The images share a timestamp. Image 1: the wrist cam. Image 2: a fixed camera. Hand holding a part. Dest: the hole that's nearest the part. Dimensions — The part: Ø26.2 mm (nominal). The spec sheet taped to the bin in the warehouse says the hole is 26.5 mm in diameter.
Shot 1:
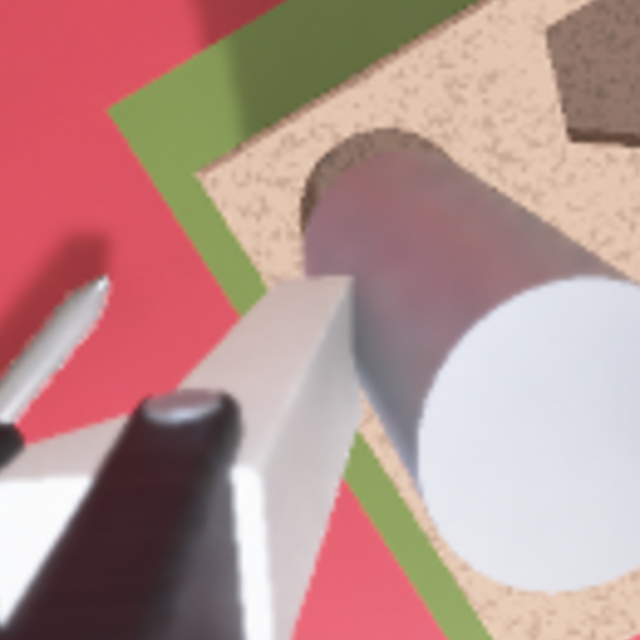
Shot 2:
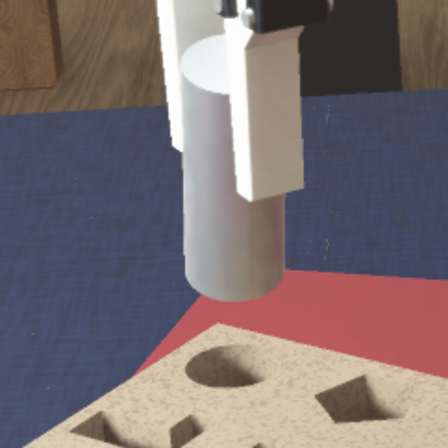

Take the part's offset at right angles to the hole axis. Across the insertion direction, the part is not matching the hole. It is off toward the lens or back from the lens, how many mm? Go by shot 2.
Toward the lens, 4 mm.
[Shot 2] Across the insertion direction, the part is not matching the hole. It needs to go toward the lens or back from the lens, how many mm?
Back from the lens, 4 mm.
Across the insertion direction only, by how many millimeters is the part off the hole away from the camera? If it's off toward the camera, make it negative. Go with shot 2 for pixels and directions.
-4 mm
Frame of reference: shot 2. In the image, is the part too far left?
No
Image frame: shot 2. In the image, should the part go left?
Yes
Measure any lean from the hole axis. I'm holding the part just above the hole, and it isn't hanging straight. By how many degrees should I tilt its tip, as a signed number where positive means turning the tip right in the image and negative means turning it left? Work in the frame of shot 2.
4°
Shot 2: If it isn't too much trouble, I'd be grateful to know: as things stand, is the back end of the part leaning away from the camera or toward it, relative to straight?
Toward
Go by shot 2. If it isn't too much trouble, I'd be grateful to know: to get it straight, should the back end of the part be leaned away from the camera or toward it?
Away
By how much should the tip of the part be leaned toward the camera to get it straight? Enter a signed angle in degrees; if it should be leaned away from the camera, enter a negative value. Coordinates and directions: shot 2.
16°
